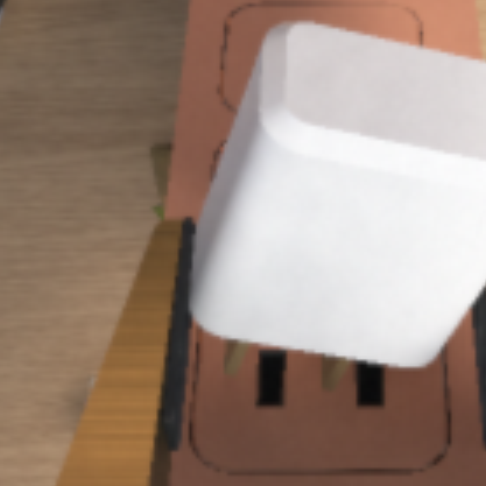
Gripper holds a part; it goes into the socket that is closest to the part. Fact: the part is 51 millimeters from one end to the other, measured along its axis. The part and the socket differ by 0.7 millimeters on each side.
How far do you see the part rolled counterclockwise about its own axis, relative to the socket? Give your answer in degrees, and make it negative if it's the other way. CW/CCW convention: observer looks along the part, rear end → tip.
0
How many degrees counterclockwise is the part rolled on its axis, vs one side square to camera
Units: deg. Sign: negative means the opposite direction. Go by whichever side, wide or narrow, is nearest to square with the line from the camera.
22
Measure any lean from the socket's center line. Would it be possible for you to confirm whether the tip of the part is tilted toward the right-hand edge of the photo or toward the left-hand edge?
It is tilted toward the left-hand edge.
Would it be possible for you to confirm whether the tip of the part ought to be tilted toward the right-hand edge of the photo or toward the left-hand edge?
It ought to be tilted toward the right-hand edge.
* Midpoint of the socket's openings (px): [320, 378]
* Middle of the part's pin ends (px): [278, 362]
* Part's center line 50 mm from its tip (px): [412, 102]
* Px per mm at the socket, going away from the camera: 6.8
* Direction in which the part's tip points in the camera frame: [-0.29, 0.65, 0.70]
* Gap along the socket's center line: 3 mm
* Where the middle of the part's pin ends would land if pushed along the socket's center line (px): [279, 376]
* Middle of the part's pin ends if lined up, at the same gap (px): [320, 363]
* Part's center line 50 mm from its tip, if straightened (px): [261, 87]
